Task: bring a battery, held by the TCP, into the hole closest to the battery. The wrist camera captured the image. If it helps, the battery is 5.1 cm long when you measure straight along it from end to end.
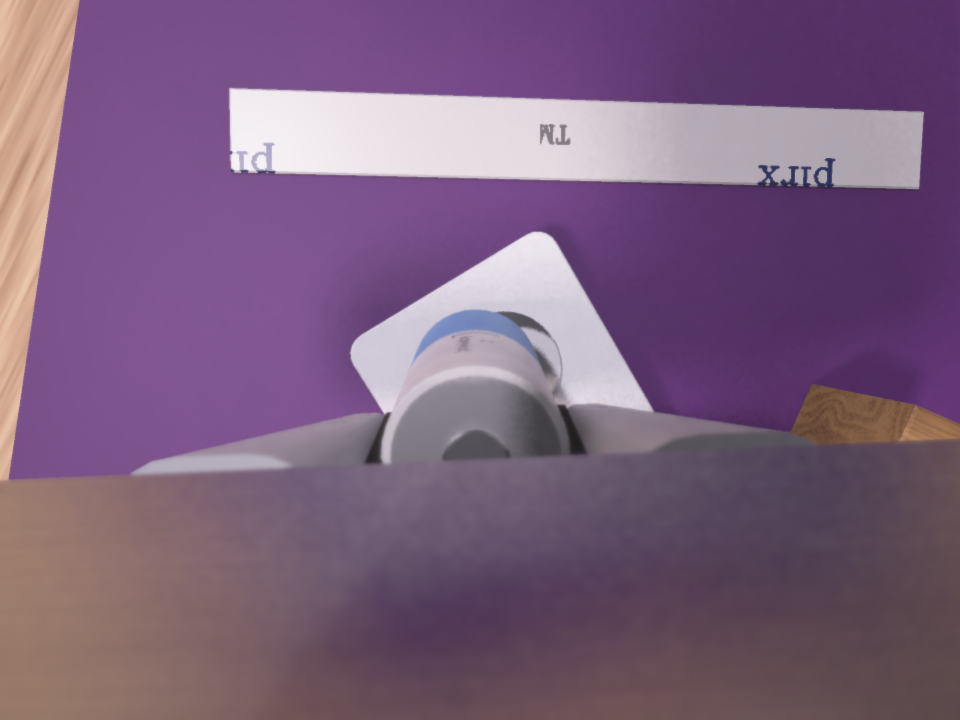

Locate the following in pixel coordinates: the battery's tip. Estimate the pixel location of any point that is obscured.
(475, 370)
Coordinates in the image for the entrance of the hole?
(504, 370)
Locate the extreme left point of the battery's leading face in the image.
(414, 369)
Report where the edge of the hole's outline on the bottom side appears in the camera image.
(504, 429)
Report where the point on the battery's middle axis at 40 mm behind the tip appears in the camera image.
(475, 434)
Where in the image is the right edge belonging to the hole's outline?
(562, 370)
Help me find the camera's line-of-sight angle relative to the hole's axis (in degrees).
9 degrees
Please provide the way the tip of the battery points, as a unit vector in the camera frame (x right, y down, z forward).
[0.00, -0.23, 0.97]
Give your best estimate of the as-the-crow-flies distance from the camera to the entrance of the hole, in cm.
14.8 cm
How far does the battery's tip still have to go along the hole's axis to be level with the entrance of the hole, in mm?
Hard to tell from nearly end-on: roughly 0 to 13 mm. A side view would settle it.
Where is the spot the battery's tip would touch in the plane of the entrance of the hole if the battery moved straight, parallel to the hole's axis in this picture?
(472, 366)
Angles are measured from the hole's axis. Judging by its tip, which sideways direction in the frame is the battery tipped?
Right
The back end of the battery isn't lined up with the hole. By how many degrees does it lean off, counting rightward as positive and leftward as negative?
-4°
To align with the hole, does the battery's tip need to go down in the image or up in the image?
Down
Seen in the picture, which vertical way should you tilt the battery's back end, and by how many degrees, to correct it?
Up, 8°
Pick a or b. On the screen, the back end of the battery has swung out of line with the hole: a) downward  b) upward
a
